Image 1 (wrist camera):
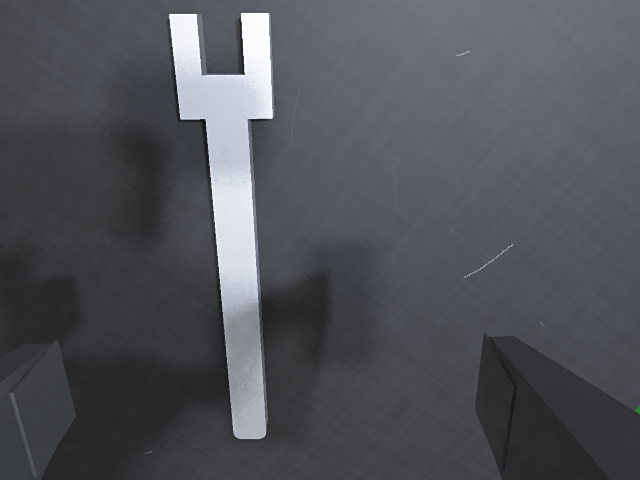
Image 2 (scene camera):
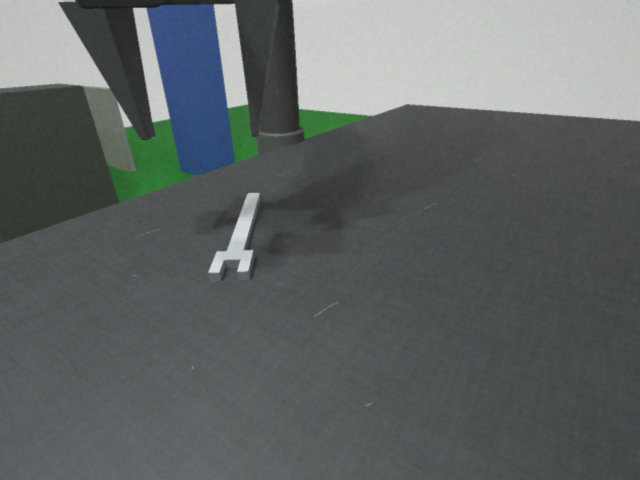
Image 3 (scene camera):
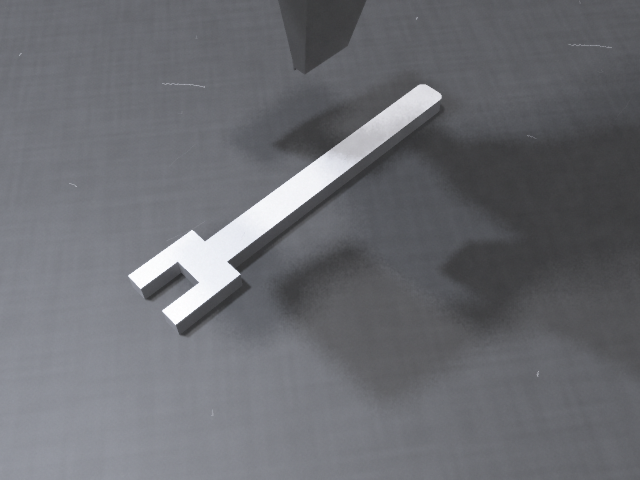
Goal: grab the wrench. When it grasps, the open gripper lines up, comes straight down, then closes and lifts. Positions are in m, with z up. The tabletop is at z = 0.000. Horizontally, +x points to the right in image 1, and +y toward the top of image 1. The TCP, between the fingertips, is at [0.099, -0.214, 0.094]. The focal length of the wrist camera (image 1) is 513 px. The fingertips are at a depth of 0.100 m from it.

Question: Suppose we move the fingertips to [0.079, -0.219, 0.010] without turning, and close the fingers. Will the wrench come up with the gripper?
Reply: No.

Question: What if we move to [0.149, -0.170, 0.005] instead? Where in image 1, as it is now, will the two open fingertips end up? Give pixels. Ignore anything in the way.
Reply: [320, 98] and [567, 93]

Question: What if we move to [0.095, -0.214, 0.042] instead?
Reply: [134, 267] and [411, 263]

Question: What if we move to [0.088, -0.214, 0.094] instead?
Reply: [8, 379] and [419, 372]

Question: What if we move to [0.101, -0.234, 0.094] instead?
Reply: [91, 461] and [473, 455]

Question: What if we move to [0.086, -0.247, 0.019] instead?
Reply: [144, 326] and [370, 323]
